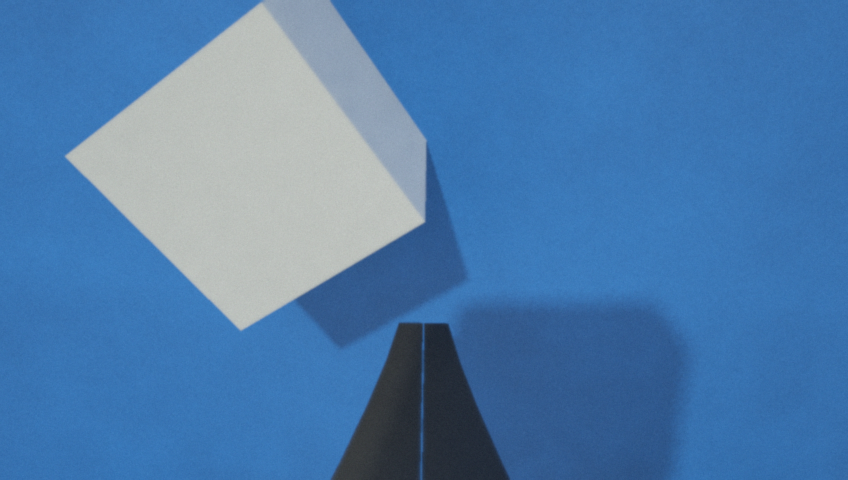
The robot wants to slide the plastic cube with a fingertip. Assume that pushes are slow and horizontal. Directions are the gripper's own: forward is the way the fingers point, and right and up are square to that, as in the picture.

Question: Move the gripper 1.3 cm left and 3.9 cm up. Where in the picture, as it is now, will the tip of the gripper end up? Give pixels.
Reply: [339, 118]

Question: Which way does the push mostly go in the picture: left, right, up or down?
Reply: up

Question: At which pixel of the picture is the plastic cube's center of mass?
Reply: [278, 146]

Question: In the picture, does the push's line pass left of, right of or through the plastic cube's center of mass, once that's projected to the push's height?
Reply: Right of it

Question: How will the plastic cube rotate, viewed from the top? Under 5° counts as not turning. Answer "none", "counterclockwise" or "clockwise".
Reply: counterclockwise
